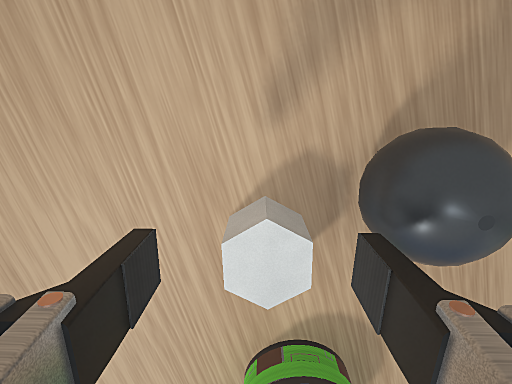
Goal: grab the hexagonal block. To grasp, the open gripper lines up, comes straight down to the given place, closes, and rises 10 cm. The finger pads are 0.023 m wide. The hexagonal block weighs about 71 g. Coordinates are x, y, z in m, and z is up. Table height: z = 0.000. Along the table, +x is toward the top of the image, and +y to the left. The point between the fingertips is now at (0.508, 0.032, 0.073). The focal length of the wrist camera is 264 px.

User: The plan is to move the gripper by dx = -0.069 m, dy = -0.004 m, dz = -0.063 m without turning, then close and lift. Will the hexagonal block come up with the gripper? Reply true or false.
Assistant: false

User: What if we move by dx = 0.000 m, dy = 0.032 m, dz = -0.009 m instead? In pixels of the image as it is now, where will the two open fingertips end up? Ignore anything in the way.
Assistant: (90, 245) and (270, 249)

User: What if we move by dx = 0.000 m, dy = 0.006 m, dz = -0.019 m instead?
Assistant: (159, 234) and (326, 238)

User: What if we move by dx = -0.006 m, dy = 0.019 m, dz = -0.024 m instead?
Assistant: (138, 240) and (295, 244)

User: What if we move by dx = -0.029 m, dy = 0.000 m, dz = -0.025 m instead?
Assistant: (181, 281) and (331, 284)
